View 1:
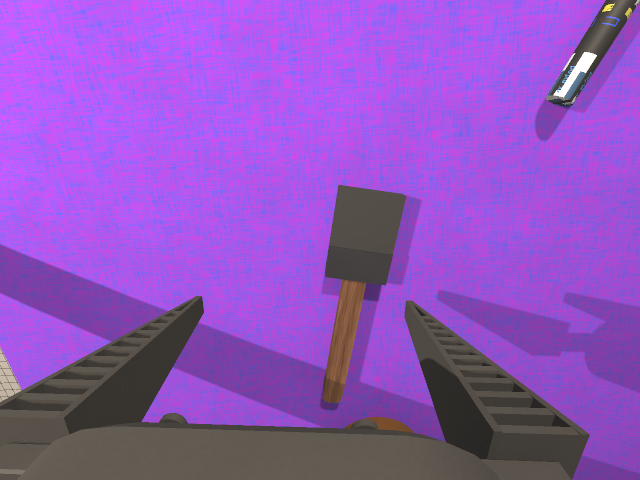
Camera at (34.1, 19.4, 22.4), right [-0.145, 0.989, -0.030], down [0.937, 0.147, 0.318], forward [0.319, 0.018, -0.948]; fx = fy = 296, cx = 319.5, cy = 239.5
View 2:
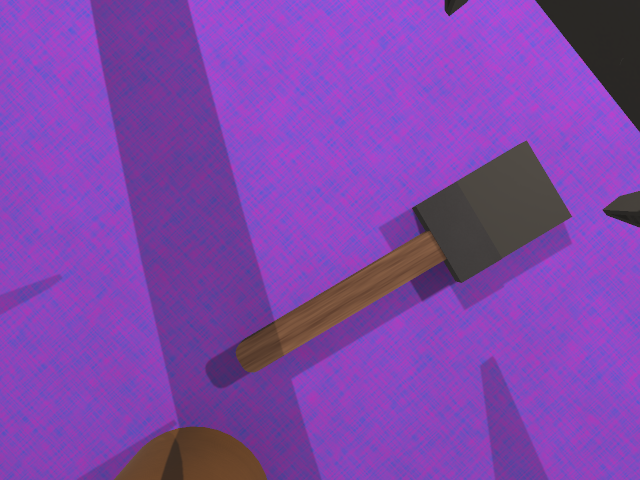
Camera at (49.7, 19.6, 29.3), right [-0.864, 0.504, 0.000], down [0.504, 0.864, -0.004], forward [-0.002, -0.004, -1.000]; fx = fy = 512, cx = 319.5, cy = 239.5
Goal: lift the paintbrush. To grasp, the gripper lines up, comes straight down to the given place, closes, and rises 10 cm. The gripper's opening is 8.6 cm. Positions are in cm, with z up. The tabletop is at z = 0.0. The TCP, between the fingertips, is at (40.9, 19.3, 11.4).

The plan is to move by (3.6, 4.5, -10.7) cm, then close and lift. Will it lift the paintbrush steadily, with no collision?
Yes

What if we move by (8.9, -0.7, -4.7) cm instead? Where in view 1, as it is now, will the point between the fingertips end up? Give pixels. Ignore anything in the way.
(281, 382)

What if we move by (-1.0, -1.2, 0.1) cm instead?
(277, 281)
